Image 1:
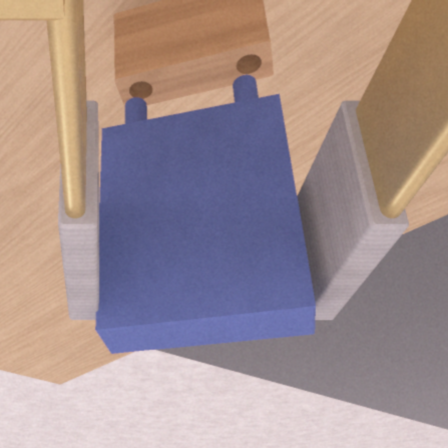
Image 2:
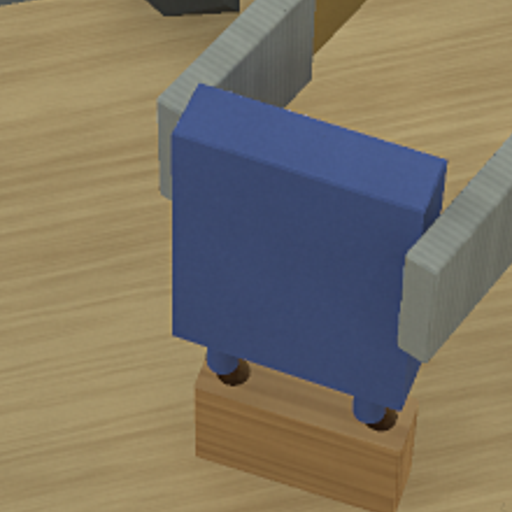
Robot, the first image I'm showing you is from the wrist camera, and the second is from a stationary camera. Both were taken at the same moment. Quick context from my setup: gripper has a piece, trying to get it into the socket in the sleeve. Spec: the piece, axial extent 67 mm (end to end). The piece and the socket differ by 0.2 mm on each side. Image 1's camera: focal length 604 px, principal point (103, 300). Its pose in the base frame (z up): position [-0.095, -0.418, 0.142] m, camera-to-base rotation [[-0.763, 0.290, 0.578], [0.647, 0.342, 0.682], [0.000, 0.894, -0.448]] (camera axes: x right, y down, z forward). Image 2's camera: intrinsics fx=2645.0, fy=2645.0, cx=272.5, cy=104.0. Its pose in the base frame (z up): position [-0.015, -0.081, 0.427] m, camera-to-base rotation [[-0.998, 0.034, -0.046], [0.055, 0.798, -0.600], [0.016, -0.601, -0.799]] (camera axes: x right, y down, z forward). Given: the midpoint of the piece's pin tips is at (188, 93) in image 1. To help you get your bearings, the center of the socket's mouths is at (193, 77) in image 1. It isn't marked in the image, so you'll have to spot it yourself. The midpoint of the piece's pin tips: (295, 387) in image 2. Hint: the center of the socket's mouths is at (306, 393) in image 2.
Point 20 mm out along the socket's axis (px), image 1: (199, 139)
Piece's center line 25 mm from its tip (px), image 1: (193, 169)
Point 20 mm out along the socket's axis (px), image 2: (309, 333)
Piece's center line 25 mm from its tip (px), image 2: (300, 303)
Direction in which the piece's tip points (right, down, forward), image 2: [-0.03, 0.64, 0.77]
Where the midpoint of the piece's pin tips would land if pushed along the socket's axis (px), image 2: (294, 397)
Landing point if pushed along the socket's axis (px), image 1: (187, 83)

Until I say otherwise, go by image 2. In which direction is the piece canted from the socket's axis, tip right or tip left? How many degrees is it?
0.4° left

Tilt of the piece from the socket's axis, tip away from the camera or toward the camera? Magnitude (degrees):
2.9° toward

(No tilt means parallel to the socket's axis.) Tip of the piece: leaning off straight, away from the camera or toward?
Toward

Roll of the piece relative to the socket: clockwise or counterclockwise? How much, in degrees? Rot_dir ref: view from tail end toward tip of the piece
1.9° clockwise

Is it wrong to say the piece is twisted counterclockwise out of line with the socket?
Yes

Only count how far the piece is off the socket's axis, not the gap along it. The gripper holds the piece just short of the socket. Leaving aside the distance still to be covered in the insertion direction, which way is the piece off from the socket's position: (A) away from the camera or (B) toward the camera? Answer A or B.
B

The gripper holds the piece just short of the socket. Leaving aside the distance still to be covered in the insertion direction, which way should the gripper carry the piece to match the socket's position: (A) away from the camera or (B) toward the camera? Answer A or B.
A

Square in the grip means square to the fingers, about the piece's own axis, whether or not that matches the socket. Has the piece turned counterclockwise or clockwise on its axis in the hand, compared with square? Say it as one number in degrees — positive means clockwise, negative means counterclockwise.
-16.1

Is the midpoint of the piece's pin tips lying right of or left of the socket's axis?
Left

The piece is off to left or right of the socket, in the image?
Left
